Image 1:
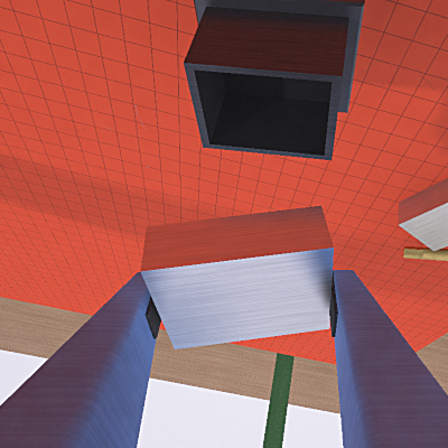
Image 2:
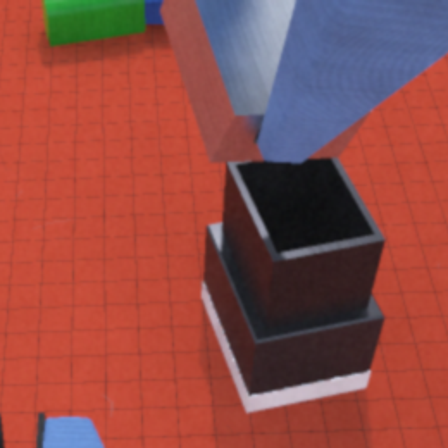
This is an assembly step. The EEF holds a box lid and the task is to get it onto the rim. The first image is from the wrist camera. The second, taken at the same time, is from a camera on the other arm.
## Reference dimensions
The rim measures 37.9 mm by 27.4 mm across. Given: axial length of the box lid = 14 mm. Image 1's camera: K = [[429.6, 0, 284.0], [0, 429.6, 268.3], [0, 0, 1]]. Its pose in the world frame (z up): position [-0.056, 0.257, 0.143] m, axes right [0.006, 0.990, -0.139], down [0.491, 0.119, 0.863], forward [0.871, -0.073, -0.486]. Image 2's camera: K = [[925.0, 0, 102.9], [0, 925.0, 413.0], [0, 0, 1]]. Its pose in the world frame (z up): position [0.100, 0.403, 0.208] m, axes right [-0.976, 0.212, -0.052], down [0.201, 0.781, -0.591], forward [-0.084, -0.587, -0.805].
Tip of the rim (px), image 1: (264, 116)
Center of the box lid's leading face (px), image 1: (242, 259)
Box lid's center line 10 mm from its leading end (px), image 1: (245, 289)
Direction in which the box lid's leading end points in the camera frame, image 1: [-0.13, -0.73, 0.67]
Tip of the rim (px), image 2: (302, 198)
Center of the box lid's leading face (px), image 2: (247, 84)
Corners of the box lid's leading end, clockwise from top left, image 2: (159, 11), (282, 12), (338, 158), (209, 164)
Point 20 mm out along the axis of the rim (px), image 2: (312, 130)
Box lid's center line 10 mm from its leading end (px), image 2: (265, 49)
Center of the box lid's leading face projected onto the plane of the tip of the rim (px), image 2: (237, 208)
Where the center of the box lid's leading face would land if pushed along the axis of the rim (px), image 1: (264, 160)

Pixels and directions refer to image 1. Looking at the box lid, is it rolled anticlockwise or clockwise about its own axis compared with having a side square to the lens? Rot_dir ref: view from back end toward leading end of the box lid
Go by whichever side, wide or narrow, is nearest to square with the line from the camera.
Anticlockwise

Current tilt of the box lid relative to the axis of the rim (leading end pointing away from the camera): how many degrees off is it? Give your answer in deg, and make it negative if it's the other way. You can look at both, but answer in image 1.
17

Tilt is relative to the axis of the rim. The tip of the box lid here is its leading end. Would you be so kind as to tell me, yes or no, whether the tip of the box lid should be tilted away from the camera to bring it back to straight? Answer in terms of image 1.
No

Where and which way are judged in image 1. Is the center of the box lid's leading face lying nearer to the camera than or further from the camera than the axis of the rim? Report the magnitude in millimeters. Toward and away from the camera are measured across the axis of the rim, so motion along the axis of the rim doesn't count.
Further, 16.1 mm

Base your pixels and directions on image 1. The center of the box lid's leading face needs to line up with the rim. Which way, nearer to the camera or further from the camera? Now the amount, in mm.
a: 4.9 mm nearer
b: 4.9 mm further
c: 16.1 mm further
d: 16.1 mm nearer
d

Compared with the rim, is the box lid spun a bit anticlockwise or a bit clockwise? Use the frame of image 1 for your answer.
anticlockwise

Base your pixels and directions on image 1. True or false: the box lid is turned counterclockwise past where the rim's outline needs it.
True

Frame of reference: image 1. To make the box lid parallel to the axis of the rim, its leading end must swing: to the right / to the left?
Right

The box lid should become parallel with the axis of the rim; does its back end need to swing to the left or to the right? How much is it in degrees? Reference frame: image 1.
Left, 12°

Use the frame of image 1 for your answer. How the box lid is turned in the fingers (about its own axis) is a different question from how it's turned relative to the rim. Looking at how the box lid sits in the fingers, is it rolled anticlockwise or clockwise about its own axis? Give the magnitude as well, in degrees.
Anticlockwise, 2°

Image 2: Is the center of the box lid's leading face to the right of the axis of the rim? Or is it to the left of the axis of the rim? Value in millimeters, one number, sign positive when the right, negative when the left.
-15.3
